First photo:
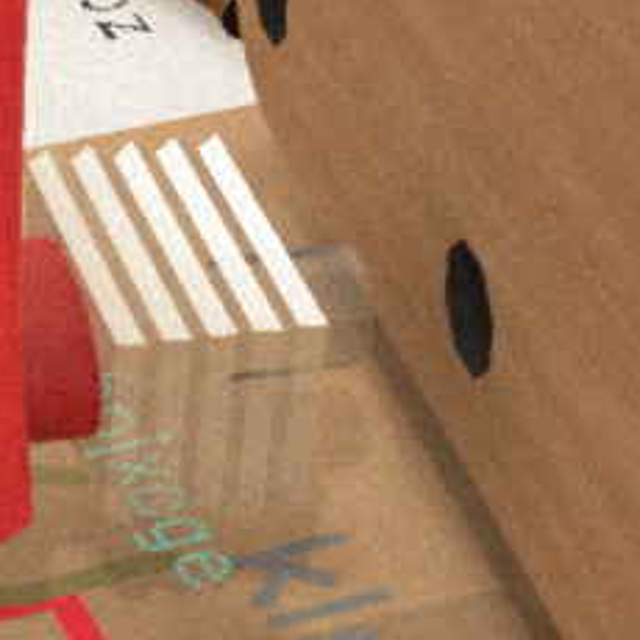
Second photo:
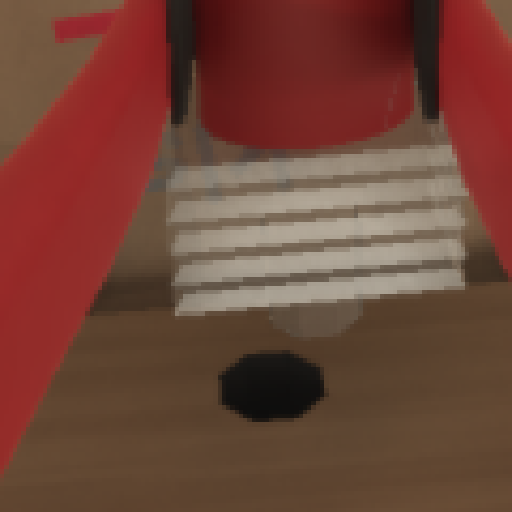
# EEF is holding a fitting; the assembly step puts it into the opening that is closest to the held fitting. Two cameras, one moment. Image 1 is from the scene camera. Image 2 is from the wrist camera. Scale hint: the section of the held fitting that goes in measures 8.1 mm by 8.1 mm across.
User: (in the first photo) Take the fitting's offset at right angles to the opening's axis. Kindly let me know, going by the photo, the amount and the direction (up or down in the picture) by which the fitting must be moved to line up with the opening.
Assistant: Down, 1.4 mm
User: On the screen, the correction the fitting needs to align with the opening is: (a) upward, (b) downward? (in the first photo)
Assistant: (b) downward
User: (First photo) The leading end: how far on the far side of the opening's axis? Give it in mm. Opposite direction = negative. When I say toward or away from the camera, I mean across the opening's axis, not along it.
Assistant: 4.0
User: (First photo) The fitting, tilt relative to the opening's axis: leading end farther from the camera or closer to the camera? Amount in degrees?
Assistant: farther, 3.2 degrees
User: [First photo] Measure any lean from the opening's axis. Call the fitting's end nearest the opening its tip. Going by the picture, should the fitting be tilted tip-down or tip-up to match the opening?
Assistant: tip-up
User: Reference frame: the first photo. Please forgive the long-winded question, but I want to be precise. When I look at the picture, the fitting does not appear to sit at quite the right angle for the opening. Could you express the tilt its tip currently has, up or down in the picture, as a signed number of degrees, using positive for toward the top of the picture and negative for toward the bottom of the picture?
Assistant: -2.5°
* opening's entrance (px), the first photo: (468,309)
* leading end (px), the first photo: (353,306)
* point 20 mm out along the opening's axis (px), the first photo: (188,351)
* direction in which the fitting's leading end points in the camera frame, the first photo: [0.94, -0.11, 0.32]
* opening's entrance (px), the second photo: (271,385)
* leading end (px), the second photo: (314,307)
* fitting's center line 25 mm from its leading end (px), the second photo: (305,65)
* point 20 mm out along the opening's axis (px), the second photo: (265,191)
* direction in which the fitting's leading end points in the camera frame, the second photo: [0.03, 0.91, 0.41]
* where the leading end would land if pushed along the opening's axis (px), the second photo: (315,372)
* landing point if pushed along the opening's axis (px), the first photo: (447,291)
